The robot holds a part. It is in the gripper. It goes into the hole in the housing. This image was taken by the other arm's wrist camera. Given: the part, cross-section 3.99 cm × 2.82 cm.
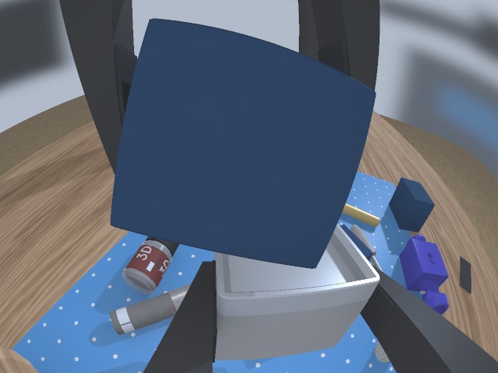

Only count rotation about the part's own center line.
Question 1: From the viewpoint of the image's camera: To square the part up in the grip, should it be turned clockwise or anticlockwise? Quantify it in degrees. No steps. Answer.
clockwise, 1°
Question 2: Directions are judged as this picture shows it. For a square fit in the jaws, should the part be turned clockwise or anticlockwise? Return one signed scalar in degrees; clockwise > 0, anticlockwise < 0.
1
